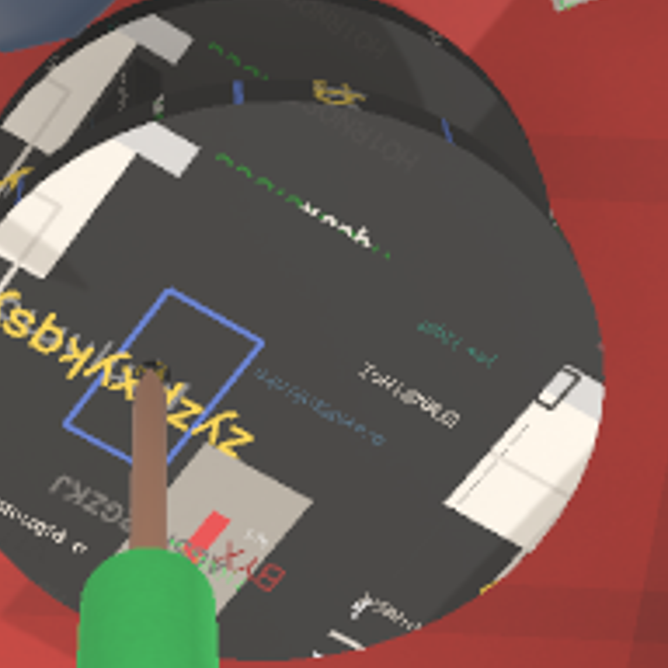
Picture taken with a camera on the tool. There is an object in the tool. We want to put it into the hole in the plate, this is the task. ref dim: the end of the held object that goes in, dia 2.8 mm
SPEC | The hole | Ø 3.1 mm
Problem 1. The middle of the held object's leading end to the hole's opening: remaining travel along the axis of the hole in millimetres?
7.2 mm

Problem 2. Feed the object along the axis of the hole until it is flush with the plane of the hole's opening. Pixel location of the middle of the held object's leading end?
(149, 323)

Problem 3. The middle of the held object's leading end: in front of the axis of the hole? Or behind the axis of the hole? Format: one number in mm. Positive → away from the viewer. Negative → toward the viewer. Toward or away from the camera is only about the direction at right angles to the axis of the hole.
-5.4

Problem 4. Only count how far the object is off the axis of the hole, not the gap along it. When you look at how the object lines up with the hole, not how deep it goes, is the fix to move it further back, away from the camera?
Yes

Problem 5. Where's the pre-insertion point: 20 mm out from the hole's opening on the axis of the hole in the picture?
(153, 519)

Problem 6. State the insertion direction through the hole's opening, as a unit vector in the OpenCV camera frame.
[0.00, -0.38, 0.93]

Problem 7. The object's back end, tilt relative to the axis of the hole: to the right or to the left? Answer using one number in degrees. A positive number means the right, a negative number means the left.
-0.3

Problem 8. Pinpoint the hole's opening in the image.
(152, 375)

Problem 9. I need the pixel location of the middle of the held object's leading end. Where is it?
(150, 370)

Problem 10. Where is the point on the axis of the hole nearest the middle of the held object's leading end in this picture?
(153, 423)

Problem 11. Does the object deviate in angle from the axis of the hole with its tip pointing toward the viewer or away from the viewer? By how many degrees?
7.1° away

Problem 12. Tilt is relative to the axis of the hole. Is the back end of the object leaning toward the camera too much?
Yes

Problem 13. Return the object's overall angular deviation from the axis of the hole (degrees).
7.1
